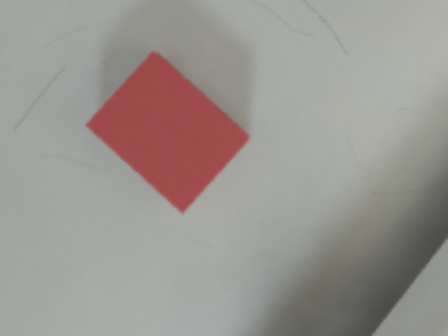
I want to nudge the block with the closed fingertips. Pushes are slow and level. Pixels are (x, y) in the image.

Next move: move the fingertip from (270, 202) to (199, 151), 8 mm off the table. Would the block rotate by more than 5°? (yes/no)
no
